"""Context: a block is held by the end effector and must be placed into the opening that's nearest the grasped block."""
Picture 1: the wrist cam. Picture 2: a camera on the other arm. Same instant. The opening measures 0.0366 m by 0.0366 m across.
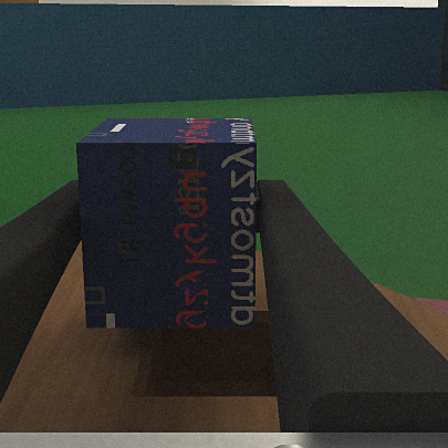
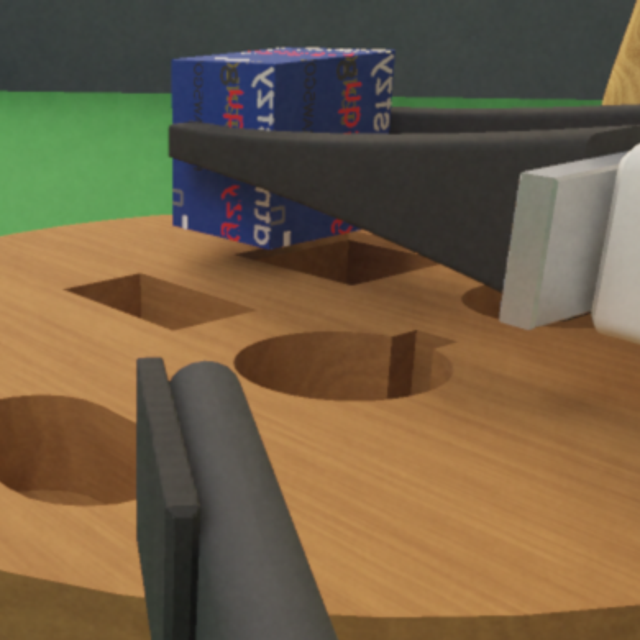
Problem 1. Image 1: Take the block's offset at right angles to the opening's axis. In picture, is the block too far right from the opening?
No

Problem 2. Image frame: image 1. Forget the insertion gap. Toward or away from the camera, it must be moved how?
Toward the camera

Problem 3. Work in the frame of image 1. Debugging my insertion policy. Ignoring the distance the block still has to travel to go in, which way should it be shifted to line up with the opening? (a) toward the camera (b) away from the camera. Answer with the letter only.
a

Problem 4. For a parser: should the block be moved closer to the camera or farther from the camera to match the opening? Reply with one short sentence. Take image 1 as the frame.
It should be moved closer to the camera.
